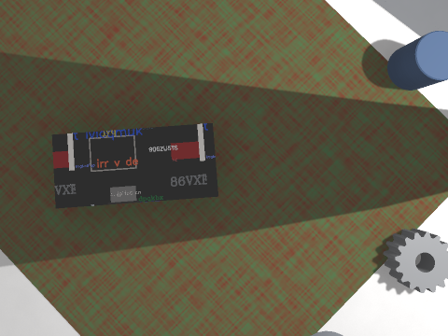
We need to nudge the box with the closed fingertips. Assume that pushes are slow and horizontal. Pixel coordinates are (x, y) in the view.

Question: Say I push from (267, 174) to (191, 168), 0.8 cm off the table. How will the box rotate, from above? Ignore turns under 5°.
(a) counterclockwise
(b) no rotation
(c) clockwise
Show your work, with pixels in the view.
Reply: In the view, it goes mostly left.
The center of mass is at (136, 165).
The push's line passes through the center of mass.
Pushing left, through the center of mass, slides it with almost no turn.
Answer: b
